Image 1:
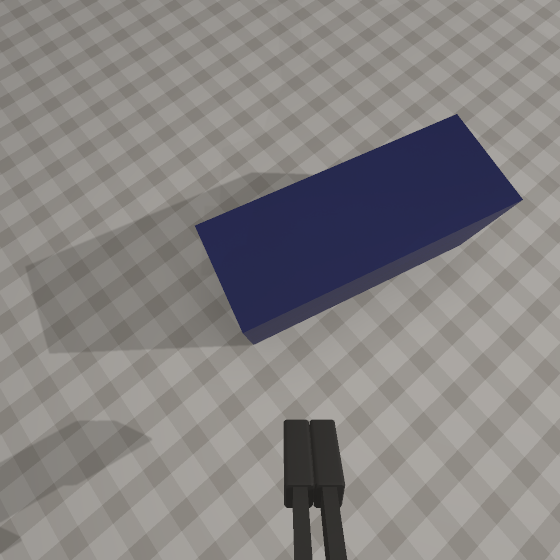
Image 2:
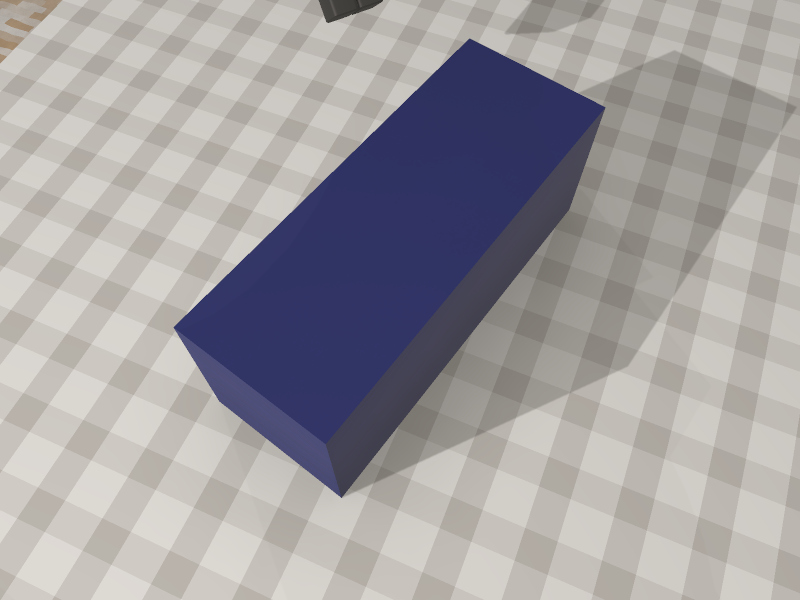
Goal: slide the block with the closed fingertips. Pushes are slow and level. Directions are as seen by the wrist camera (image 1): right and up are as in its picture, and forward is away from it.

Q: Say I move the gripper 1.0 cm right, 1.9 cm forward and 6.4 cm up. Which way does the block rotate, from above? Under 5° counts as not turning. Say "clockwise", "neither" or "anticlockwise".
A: clockwise

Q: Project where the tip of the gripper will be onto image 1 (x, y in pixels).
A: (329, 258)

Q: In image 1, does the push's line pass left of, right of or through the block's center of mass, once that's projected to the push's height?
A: Left of it

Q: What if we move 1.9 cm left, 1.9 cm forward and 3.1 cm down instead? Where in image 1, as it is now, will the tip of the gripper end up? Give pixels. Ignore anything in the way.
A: (259, 481)

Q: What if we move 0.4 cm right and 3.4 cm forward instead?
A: (311, 397)

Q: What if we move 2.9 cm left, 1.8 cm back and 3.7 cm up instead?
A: (219, 339)

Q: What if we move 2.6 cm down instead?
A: (308, 500)

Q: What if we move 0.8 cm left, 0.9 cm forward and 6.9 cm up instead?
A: (286, 246)
